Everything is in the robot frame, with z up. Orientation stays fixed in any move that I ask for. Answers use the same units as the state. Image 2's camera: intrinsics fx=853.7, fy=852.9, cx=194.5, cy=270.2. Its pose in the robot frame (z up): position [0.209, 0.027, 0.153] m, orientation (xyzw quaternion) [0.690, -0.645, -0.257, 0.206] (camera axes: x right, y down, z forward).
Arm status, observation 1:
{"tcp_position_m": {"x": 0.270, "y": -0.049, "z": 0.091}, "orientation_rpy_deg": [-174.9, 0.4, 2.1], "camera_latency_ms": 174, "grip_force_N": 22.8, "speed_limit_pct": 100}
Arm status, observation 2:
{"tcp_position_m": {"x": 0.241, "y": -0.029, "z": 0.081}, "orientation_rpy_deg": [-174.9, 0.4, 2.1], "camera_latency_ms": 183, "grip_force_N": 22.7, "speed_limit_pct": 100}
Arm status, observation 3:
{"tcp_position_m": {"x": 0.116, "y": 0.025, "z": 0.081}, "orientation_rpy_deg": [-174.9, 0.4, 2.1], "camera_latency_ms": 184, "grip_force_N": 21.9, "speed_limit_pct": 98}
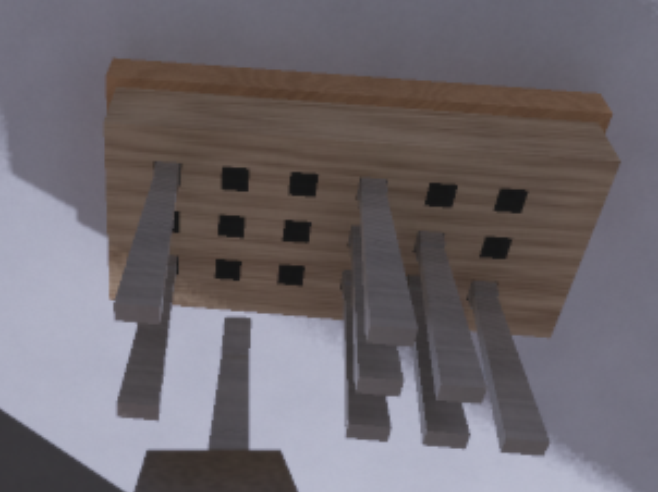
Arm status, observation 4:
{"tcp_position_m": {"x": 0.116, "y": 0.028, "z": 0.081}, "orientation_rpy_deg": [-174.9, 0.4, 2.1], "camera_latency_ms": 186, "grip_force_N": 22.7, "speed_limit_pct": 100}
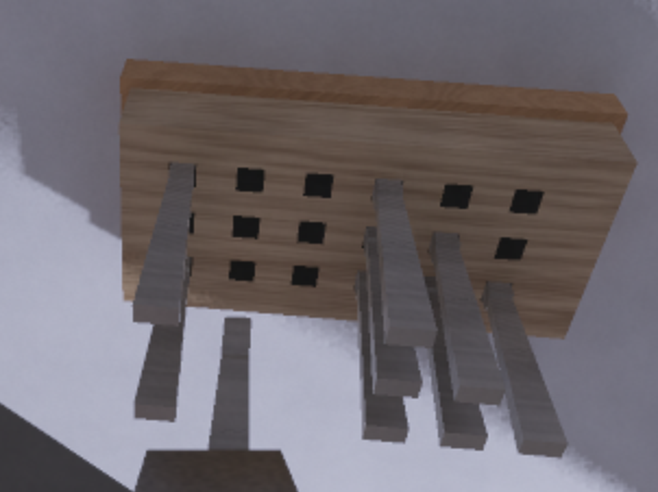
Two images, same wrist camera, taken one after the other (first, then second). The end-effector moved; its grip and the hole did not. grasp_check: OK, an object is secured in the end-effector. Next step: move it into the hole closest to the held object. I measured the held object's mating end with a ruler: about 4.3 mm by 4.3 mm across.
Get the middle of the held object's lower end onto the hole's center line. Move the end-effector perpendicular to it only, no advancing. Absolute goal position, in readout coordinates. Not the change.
{"x": 0.116, "y": 0.028, "z": 0.081}
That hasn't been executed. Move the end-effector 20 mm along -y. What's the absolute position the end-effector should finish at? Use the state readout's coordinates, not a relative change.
{"x": 0.116, "y": 0.008, "z": 0.081}
